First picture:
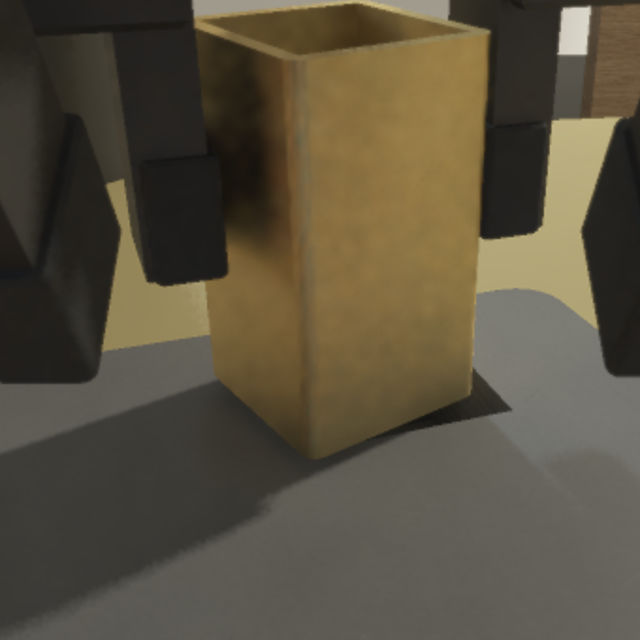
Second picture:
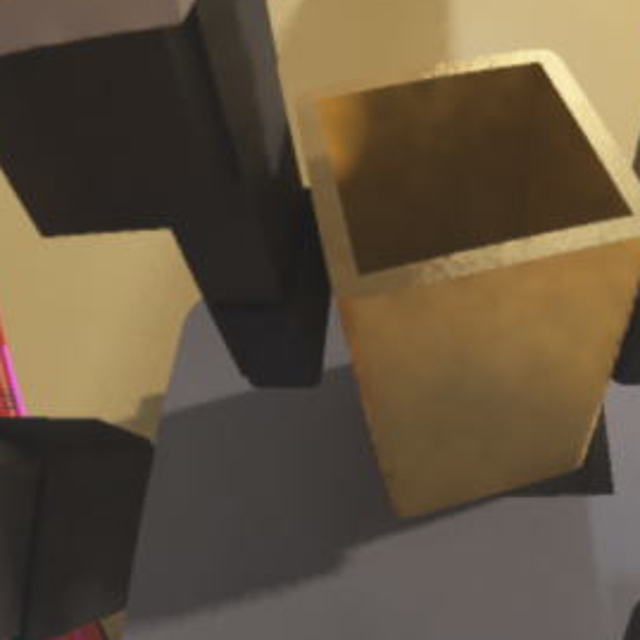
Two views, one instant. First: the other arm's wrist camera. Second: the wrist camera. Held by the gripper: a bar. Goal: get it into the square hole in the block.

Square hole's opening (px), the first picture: (381, 380)

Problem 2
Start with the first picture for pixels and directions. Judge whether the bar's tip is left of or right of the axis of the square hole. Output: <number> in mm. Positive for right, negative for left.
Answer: -6

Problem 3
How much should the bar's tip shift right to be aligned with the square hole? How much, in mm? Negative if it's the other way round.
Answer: 6

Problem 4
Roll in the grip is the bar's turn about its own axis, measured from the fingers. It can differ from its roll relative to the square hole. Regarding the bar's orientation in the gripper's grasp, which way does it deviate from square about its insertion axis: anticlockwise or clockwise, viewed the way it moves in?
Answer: Anticlockwise

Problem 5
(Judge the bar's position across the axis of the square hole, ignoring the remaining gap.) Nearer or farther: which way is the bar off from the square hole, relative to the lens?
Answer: Nearer

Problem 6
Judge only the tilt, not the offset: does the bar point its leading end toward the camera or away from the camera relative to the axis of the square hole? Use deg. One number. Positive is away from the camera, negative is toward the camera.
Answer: 2.2

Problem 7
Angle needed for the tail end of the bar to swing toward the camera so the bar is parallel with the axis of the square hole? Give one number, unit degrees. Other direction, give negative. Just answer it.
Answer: -2.2
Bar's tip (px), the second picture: (464, 409)
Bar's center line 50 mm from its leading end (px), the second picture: (462, 174)
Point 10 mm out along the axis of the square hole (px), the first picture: (381, 324)

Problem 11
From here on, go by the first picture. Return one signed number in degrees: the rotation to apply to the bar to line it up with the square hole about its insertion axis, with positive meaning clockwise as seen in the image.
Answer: 16.2

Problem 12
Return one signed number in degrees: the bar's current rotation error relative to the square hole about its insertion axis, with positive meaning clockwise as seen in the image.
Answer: -16.2
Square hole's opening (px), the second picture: (508, 407)
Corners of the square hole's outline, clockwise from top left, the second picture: (414, 329), (594, 329), (614, 494), (408, 498)
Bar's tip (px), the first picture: (341, 381)
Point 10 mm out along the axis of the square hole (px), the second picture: (512, 374)
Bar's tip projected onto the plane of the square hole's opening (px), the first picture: (341, 391)
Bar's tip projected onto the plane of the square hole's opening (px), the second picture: (464, 414)
